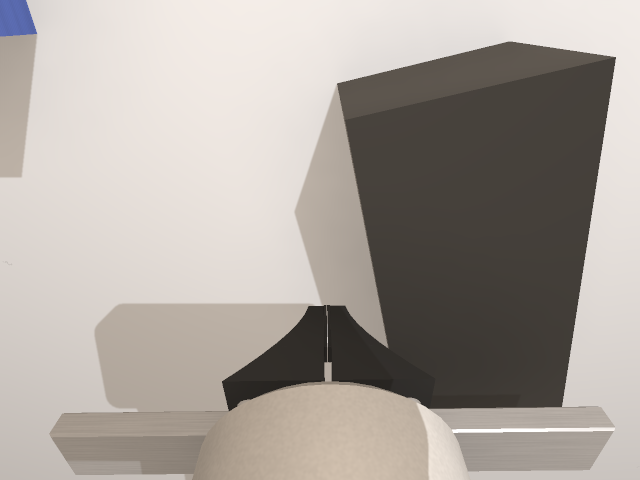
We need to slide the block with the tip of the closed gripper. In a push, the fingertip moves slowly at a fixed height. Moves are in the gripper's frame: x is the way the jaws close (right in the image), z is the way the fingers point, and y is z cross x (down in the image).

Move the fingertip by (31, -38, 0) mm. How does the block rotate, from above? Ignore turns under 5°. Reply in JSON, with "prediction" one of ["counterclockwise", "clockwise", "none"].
{"prediction": "clockwise"}

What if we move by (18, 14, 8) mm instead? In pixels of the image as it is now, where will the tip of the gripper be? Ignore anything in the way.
(374, 325)

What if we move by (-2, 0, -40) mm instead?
(320, 419)

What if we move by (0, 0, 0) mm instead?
(325, 312)

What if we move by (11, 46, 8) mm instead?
(353, 381)
